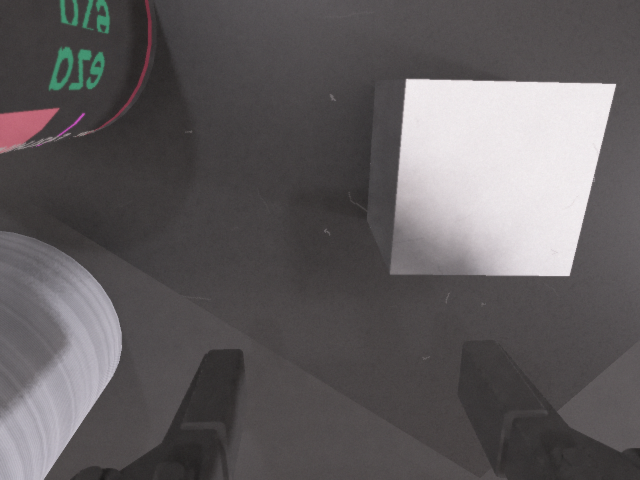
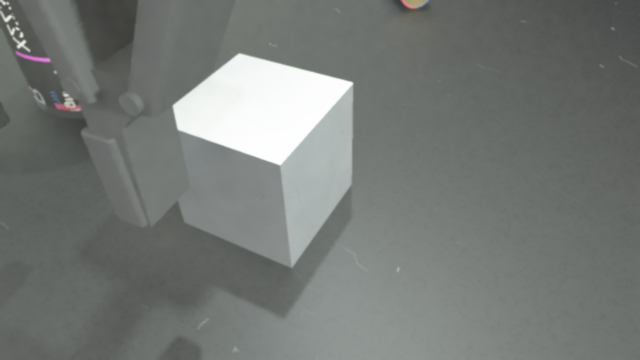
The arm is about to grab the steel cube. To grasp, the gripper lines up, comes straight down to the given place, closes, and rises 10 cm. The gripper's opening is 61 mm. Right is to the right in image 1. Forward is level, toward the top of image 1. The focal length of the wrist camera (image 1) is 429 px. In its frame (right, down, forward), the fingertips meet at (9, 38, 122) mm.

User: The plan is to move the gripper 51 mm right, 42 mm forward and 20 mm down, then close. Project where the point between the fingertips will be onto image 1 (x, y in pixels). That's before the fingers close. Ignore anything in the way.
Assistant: (523, 212)

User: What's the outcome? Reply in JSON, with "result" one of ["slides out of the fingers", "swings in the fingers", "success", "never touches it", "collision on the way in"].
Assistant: {"result": "collision on the way in"}

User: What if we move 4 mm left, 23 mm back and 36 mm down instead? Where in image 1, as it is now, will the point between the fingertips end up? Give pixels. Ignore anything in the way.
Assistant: (332, 363)

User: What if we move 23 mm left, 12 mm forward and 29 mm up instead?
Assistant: (257, 416)

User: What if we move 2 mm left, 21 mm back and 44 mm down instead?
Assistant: (336, 346)

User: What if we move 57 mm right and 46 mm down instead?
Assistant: (487, 296)
